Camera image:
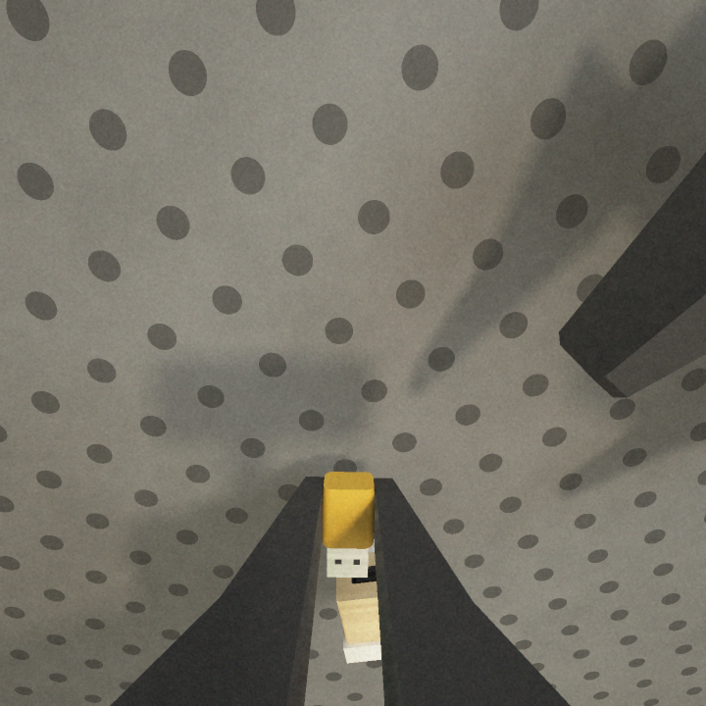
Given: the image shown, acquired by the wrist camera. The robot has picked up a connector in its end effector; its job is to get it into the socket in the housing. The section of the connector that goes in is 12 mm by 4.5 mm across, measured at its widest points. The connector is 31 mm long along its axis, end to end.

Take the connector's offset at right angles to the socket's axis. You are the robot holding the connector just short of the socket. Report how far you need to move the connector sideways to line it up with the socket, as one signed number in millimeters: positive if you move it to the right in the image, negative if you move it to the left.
+7.0 mm

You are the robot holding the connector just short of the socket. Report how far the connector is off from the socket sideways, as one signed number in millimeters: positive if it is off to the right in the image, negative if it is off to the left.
-7.0 mm

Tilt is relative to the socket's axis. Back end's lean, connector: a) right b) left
a

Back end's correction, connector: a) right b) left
b

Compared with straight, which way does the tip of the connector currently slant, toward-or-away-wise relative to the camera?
Toward the camera

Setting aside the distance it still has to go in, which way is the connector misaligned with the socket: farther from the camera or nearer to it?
Nearer

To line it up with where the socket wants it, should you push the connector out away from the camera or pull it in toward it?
Push out

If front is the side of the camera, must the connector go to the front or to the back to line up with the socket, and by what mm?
To the back, 3.8 mm.
